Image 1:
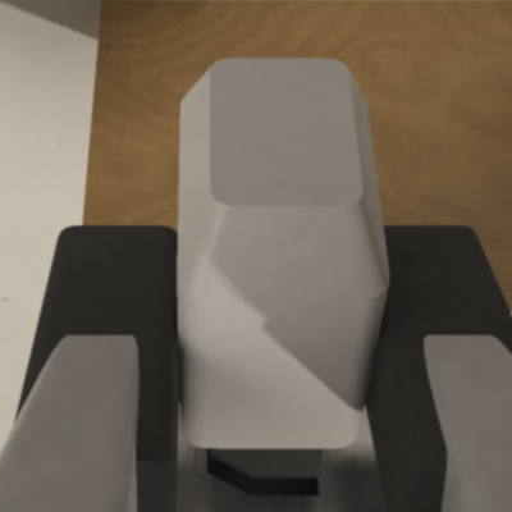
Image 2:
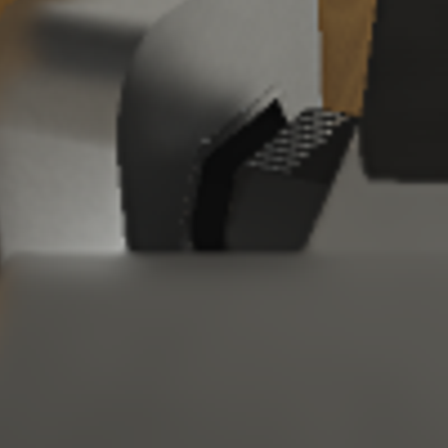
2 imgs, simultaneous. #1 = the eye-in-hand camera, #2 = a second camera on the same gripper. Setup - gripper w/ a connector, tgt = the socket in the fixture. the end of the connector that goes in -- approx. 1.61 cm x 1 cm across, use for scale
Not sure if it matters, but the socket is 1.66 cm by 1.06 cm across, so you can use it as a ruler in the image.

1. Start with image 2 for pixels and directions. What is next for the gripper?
It's lined up and straight, so slide it straight in.
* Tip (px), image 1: [261, 406]
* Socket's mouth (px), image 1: [260, 421]
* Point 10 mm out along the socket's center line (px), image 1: [264, 361]
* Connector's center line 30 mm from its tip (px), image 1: [278, 191]
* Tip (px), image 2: [274, 193]
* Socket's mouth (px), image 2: [244, 188]
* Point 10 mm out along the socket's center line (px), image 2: [362, 211]
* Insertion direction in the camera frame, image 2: [-0.93, -0.17, 0.31]
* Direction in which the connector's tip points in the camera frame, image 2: [-0.93, -0.17, 0.31]
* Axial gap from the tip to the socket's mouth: 3 mm
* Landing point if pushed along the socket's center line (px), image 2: [245, 187]
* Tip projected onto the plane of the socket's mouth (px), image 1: [260, 420]
